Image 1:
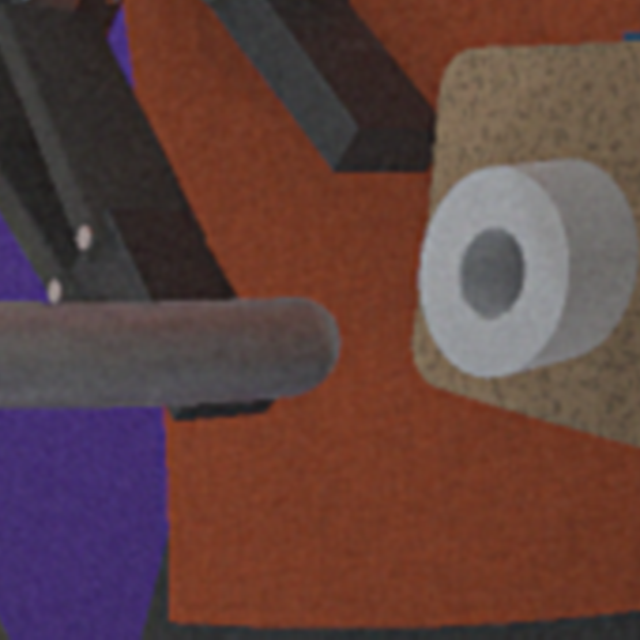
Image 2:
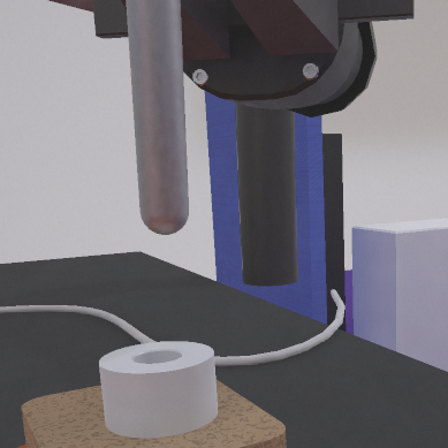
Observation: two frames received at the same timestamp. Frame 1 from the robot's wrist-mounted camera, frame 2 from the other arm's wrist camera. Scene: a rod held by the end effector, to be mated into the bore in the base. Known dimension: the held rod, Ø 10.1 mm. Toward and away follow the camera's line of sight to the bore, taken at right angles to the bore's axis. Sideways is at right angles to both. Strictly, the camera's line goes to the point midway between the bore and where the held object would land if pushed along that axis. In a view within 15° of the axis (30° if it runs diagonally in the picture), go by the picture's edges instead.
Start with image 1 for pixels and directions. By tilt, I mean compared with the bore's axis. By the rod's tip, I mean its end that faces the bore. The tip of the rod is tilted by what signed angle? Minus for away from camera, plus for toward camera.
+7°

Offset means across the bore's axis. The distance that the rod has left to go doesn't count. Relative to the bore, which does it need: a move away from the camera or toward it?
away

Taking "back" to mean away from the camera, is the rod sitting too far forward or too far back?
too far forward

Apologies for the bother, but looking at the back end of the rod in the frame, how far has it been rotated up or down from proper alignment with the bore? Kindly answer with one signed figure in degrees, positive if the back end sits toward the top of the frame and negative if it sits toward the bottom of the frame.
+3°

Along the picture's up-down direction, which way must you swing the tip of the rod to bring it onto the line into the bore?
Upward

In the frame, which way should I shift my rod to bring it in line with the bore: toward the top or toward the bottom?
top
